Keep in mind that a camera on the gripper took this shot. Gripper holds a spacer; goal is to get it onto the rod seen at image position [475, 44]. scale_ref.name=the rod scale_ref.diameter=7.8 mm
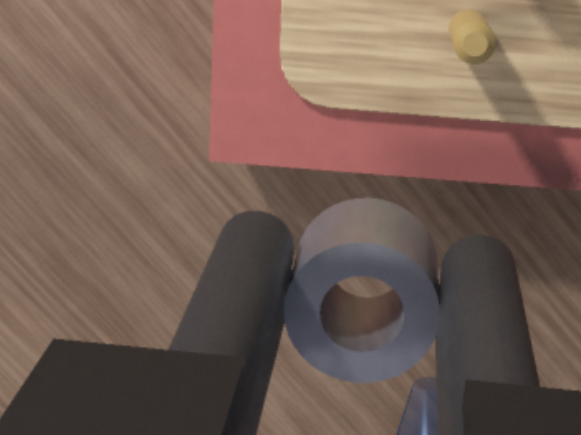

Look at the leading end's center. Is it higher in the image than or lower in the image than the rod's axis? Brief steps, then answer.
Leading end at [367, 263], rod at [475, 44]
Gap along the axis ≈ 21.7 mm
Pushed straight on, it lands at [371, 225]
Its miss has a component of 181.0 px toward the bottom of the picture
Scale that way ≈ 5.29 px/mm
Offset = 181.0 / 5.29 = 34.2 mm
Final answer: lower
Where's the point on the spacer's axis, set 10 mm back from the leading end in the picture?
[364, 287]
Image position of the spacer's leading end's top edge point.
[365, 197]
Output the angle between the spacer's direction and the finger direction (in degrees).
1°
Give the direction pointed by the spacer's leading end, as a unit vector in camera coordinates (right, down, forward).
[-0.02, -0.37, 0.93]
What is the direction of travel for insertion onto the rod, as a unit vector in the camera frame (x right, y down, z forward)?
[-0.02, -0.29, 0.96]
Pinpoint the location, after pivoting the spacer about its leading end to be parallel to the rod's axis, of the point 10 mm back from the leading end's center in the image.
[365, 283]
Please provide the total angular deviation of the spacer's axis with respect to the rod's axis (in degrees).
4°
